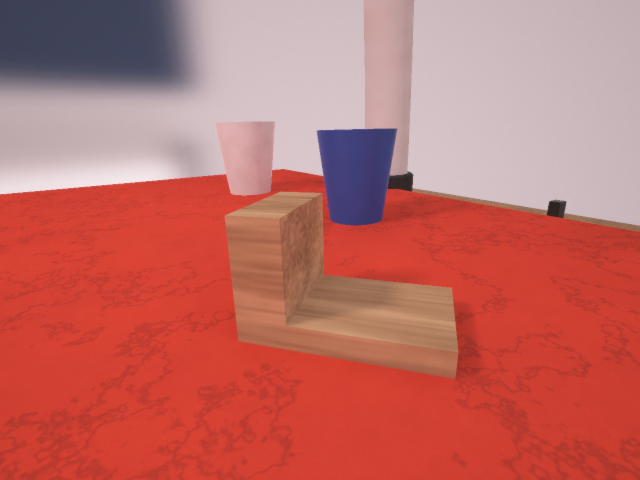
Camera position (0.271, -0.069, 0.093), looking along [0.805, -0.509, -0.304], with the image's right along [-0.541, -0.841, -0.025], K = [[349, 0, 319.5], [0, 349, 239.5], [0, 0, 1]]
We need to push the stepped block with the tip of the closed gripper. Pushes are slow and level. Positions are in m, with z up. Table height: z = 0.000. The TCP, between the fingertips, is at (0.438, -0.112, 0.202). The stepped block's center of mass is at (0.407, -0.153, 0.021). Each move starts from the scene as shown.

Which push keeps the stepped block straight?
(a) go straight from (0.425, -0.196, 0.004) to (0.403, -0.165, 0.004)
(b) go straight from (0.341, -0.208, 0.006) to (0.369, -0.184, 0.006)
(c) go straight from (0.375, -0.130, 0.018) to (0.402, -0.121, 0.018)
(b)
